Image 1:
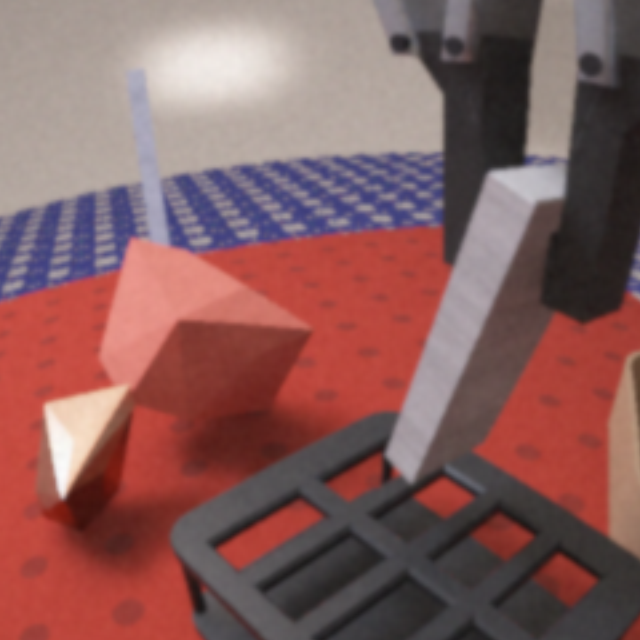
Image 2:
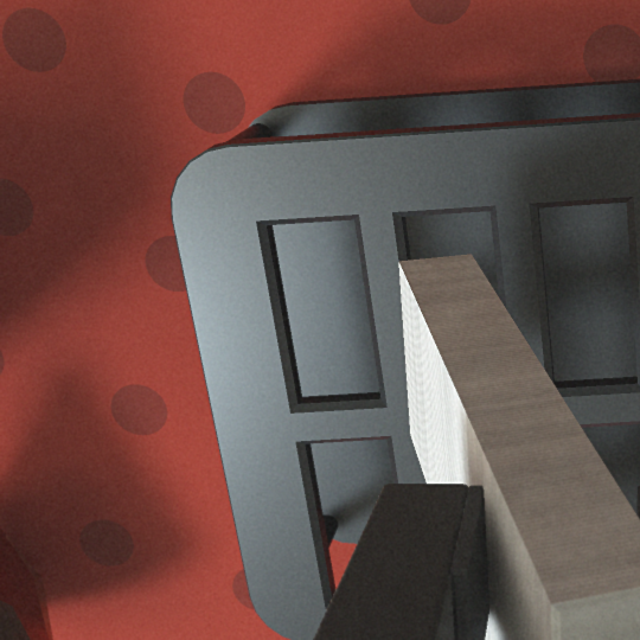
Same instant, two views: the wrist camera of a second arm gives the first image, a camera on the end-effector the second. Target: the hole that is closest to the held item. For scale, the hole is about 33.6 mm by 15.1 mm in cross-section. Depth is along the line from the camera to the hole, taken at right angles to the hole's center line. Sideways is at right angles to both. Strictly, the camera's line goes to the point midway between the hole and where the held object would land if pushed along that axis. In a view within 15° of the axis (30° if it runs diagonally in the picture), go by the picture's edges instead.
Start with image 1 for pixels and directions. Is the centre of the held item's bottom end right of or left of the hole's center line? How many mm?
1 mm right

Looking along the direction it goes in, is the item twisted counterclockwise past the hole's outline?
No.

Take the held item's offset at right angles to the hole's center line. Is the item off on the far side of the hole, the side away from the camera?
Yes

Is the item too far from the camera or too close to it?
Too far from the camera, by 1 mm.

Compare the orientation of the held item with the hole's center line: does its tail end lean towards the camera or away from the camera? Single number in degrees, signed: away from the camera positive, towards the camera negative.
-13.5

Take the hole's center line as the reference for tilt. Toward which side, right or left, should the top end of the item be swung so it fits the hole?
left
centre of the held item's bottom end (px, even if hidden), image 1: [436, 449]
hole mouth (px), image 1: [428, 501]
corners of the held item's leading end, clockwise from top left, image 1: [387, 457], [458, 420], [481, 443], [410, 482]
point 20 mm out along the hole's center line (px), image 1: [434, 448]
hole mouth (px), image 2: [455, 309]
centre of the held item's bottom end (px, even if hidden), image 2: [439, 344]
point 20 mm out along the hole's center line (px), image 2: [439, 353]
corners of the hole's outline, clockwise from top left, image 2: [400, 218], [489, 213], [508, 394], [424, 399]
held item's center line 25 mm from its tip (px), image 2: [471, 415]
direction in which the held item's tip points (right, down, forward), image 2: [-0.31, -0.35, 0.88]
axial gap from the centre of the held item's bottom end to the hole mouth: 19 mm
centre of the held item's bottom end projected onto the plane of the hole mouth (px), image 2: [455, 303]
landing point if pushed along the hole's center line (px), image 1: [430, 499]
